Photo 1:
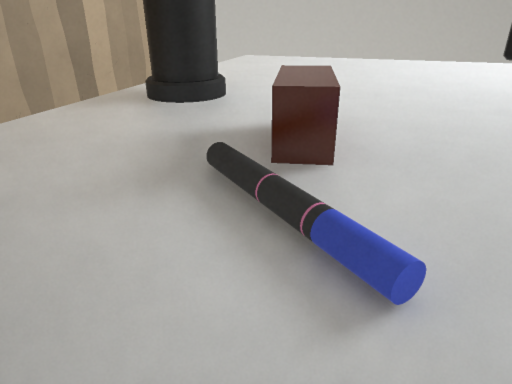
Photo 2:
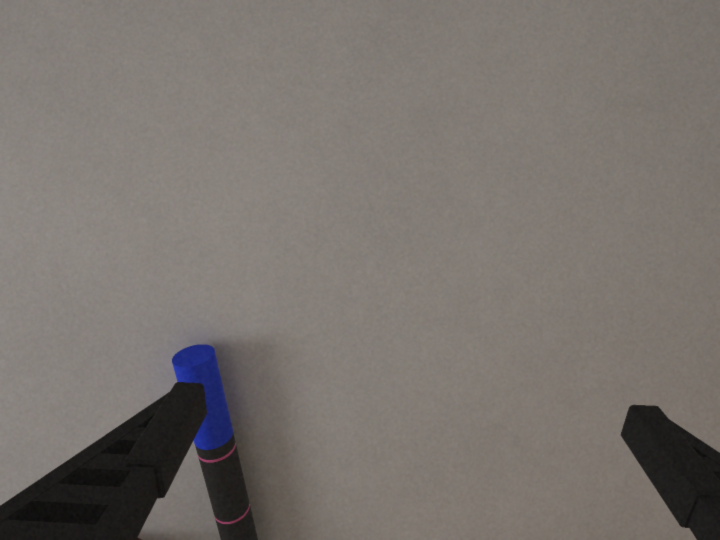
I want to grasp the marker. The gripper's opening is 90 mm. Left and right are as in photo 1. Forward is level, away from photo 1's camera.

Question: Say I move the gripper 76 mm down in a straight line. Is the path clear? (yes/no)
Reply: yes
